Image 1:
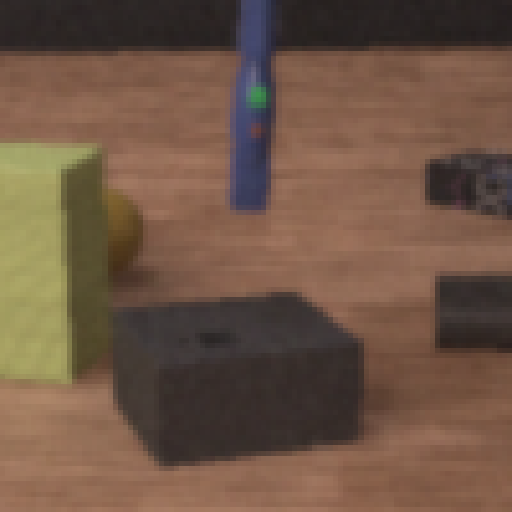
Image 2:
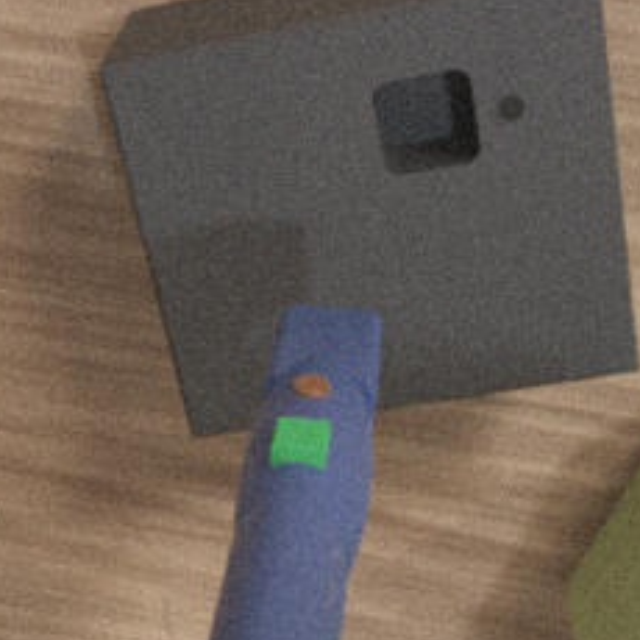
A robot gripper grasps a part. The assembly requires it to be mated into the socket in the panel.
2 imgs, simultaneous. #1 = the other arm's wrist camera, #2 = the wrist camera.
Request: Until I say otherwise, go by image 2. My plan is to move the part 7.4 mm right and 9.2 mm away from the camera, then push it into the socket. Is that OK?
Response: Not yet. That move goes the wrong way. Tilt the part's back end 4° right and 5° toward the camera, pivoting on its tip. Twist it 13° counterclockwise, as seen from its back end. Shift the part 7.4 mm right and 9.2 mm toward the camera. Then push it straight in.
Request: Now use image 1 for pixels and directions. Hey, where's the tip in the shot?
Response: (248, 211)
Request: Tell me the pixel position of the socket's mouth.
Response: (218, 338)
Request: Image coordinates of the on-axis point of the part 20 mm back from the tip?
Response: (254, 104)
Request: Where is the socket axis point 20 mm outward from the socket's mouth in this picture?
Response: (217, 236)
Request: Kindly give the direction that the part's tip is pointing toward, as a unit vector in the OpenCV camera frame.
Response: [-0.04, 0.96, 0.27]
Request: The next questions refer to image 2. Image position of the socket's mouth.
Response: (426, 123)
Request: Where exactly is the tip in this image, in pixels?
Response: (331, 341)
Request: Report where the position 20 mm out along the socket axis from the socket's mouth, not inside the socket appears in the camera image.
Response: (435, 207)
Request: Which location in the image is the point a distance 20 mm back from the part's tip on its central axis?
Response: (301, 503)
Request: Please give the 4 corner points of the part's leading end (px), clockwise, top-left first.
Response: (293, 304), (372, 309), (368, 377), (292, 371)
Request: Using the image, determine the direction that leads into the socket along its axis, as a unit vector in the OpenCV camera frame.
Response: [0.13, -0.48, 0.87]
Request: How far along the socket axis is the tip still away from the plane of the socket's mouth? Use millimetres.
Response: 22.2 mm
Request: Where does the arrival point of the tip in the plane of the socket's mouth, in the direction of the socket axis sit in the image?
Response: (338, 232)
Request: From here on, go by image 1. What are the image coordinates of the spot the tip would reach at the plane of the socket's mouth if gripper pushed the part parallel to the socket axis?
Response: (247, 322)
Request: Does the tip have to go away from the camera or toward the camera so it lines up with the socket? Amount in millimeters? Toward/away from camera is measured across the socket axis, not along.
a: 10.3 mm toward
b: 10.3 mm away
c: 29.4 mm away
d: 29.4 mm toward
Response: a
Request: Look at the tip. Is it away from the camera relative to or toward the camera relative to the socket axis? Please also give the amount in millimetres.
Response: 10.3 mm away
